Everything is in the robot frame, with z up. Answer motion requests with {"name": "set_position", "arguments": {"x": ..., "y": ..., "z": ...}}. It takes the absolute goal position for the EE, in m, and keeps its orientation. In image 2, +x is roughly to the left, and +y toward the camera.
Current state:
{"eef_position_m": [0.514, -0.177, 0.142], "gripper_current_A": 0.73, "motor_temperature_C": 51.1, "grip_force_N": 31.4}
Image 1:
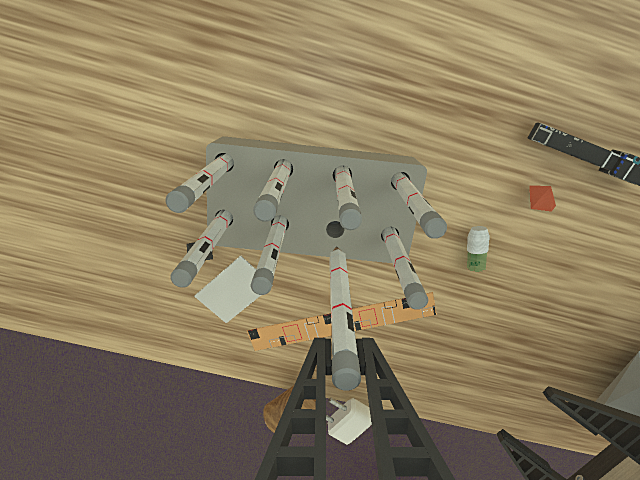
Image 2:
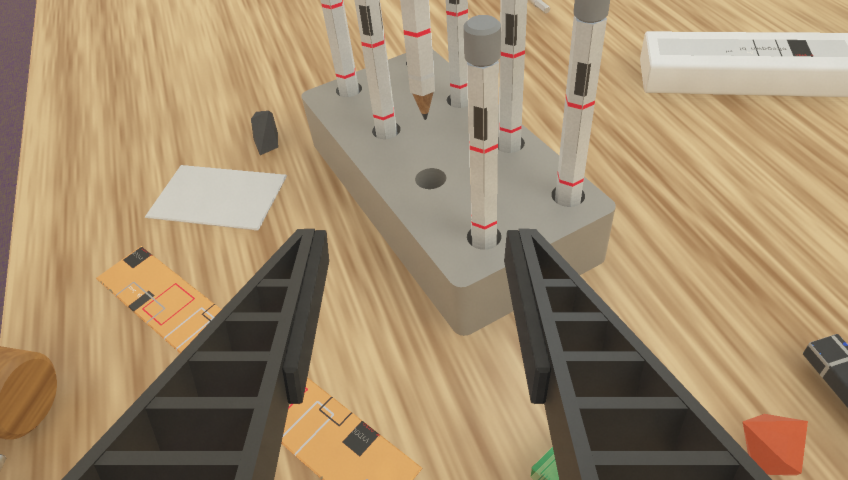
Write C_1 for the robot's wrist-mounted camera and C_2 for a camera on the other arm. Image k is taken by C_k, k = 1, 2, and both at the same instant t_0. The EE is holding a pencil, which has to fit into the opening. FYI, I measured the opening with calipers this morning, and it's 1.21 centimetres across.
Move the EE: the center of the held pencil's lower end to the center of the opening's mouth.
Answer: {"name": "set_position", "arguments": {"x": 0.514, "y": -0.177, "z": 0.114}}
